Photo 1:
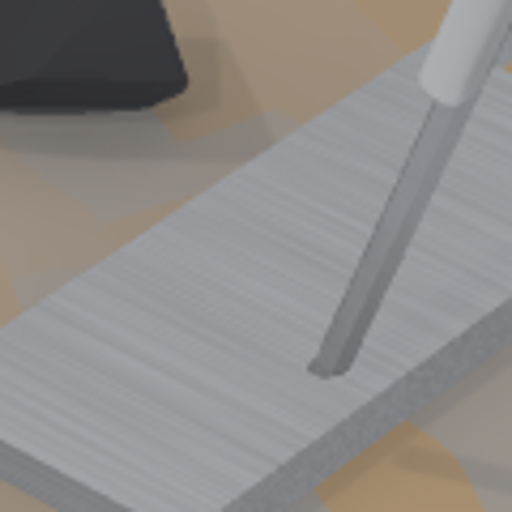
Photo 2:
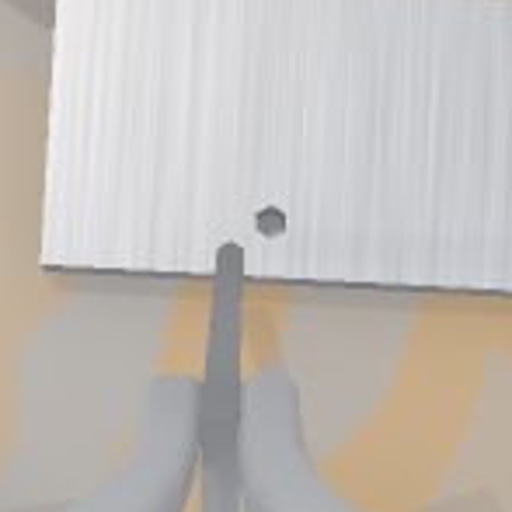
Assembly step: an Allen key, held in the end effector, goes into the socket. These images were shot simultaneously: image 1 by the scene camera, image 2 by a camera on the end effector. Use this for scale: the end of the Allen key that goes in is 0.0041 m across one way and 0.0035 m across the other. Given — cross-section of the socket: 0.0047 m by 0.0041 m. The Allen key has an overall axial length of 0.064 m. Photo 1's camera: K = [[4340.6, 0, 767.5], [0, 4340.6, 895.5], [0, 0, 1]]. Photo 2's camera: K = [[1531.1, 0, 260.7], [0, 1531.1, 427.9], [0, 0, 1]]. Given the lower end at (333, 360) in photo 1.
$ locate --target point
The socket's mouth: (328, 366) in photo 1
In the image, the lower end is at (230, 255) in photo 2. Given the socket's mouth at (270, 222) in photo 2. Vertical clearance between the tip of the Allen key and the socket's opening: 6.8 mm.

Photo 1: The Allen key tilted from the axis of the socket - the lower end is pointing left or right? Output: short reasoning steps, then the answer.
Lower end at (333, 360)
30 mm back along its center line: (411, 194)
If it were straight, that would be at (314, 124)
The difference has a component of 90.5 px right
At about 9.9 px/mm, that's 90.5 / 9.9 = 9.1 mm
Its top leans asin(9.1 / 30) = 18° that way, so its lower end points left
So: Left
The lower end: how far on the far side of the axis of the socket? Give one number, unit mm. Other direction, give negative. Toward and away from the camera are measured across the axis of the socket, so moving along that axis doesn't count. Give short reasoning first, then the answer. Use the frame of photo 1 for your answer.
Lower end at (333, 360), socket at (328, 366)
Gap along the axis ≈ 6.8 mm
Pushed straight in, it lands at (338, 411)
Its miss has a component of 45.5 px towards the camera
Scale that way ≈ 5.67 px/mm
Offset = 45.5 / 5.67 = 8.0 mm
So: -8.0
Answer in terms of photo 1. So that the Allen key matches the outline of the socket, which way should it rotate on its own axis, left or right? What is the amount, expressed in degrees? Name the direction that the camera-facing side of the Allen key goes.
Can't tell exactly from this view: probably between 10° left and 18° right. A closer look or another angle would help.
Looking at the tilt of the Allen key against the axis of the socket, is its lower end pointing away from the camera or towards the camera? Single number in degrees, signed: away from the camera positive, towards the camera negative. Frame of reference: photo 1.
+19
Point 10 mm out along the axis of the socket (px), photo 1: (321, 291)
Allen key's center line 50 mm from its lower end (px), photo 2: (221, 385)
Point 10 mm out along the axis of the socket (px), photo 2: (273, 206)
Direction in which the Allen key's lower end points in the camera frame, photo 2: [0.00, -0.37, 0.93]
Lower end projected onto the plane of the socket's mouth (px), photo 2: (230, 264)
